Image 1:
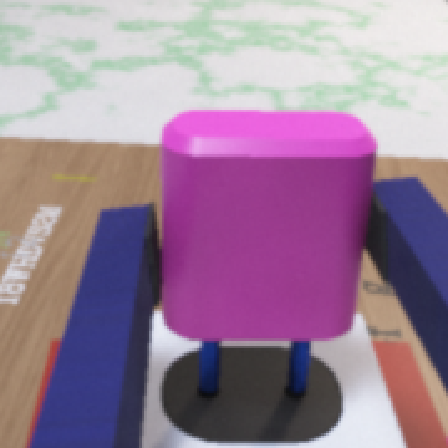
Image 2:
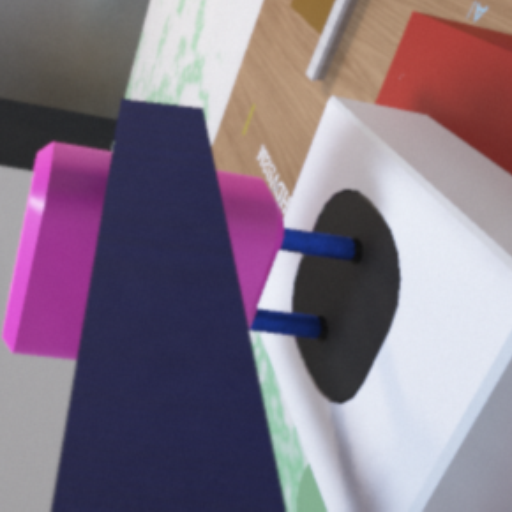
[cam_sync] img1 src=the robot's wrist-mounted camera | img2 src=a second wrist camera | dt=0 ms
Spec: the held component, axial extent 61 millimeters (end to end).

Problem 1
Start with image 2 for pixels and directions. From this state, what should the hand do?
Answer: It's lined up and straight, so slide it straight in.
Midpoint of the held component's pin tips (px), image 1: [253, 387]
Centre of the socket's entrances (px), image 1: [251, 391]
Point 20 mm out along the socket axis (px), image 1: [257, 315]
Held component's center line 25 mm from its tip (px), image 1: [259, 290]
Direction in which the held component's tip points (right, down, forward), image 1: [-0.03, 0.88, 0.47]
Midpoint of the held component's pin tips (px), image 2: [333, 289]
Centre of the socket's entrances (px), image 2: [337, 291]
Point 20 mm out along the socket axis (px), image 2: [242, 277]
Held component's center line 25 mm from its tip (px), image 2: [211, 272]
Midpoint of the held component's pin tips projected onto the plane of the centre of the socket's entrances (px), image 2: [338, 290]
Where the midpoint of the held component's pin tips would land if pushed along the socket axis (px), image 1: [252, 390]
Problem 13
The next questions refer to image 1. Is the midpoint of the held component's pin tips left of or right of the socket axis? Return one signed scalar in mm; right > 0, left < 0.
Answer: 0.2
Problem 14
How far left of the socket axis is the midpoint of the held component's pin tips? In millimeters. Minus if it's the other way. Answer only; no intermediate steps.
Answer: -0.2
